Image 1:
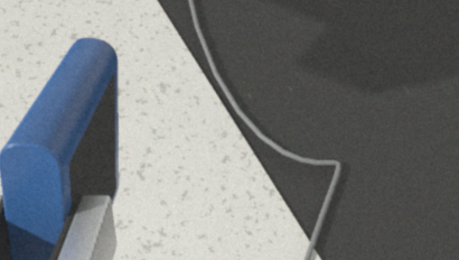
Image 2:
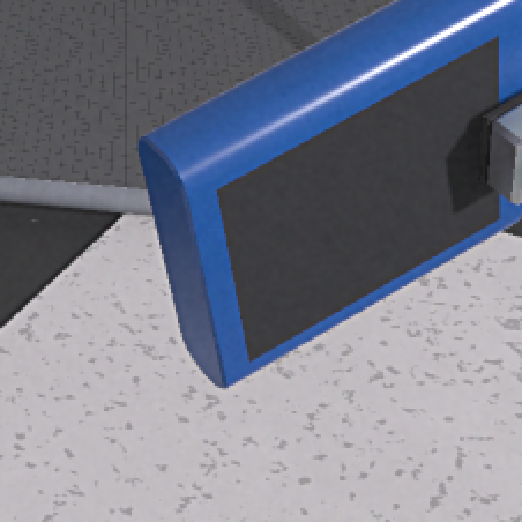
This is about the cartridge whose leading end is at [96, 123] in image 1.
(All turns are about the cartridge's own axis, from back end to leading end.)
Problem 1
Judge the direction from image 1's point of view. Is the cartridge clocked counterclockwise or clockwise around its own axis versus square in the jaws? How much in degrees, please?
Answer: 6° clockwise
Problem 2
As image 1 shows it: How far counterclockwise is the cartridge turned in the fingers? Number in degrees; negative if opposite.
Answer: -6
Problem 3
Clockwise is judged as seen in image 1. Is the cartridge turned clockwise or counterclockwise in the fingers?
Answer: clockwise
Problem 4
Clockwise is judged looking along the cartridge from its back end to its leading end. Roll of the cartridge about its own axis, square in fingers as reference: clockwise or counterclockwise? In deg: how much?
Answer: 6° clockwise
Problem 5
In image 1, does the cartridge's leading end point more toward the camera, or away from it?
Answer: away
